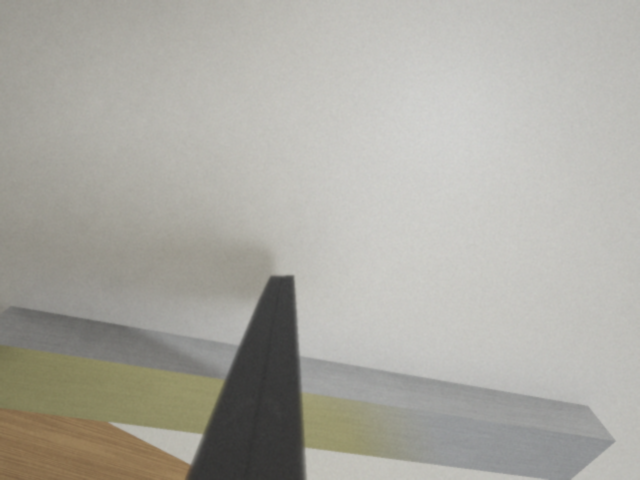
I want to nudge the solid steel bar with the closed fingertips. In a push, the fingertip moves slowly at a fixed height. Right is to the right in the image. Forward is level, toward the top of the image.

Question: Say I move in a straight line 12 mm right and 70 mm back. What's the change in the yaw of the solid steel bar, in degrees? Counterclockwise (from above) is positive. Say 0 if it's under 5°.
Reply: 15

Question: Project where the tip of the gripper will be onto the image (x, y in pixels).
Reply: [323, 436]
